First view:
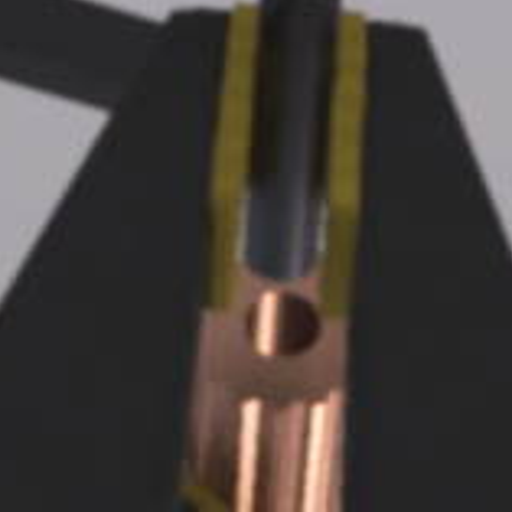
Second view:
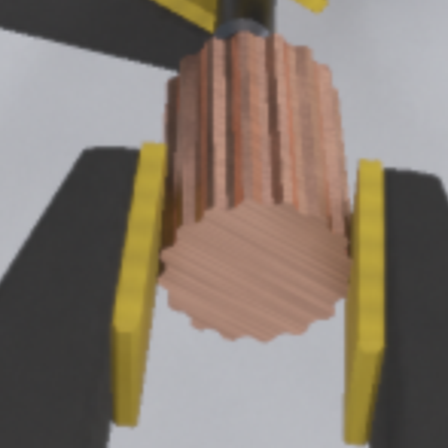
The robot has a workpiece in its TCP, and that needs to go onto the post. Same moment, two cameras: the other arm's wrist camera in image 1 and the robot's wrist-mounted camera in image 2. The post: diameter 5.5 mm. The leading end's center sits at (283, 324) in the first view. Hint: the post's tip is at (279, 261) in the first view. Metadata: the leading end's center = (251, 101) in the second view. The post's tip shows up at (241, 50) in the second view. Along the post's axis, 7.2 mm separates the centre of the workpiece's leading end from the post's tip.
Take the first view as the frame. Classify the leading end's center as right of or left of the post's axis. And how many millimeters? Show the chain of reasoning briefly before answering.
Leading end at (283, 324), post at (279, 261)
Gap along the axis ≈ 7.2 mm
Pushed straight on, it lands at (289, 251)
Its miss has a component of 8.5 px right
Scale that way ≈ 13.85 px/mm
Offset = 8.5 / 13.85 = 0.6 mm
=> right, 0.6 mm

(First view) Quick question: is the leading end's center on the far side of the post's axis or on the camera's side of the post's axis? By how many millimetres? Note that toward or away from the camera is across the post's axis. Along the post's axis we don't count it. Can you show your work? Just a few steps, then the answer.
The first view: leading end at (283, 324), post at (279, 261)
The second view: leading end at (251, 101), post at (241, 50)
Let g be the gap along the axis, d the offset away from the first view's camera, and s the offset to the right in the first view
s ≈ 0.6 mm
In the first view it looks 4.4 mm out along the axis: 0.71 g - 0.7 d = 4.4
In the second view it looks 4.1 mm out along the axis: 0.57 g + 0.45 d - 0.69 s = 4.1
Solving: g = 7.2 mm, d = 1.0 mm
=> far side, 1.0 mm

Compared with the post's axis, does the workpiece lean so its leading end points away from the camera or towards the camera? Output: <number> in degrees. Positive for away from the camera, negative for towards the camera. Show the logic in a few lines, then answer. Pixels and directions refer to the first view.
Leading end at (283, 324)
10 mm back along its center line: (276, 408)
If it were straight, that would be at (275, 418)
The difference has a component of 9.9 px away from the camera
At about 10.59 px/mm, that's 9.9 / 10.59 = 0.9 mm
Its rear end leans asin(0.9 / 10) = 5° that way, so its leading end points towards the camera
=> -5

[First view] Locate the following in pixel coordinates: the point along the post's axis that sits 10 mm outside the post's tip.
(271, 361)

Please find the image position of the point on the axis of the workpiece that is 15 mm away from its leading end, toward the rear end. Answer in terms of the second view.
(255, 227)

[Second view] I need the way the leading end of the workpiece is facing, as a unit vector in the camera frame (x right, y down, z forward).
[-0.03, -0.55, 0.84]

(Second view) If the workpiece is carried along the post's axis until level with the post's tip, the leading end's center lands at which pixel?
(255, 52)

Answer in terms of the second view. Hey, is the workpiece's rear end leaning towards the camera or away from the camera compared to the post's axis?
away
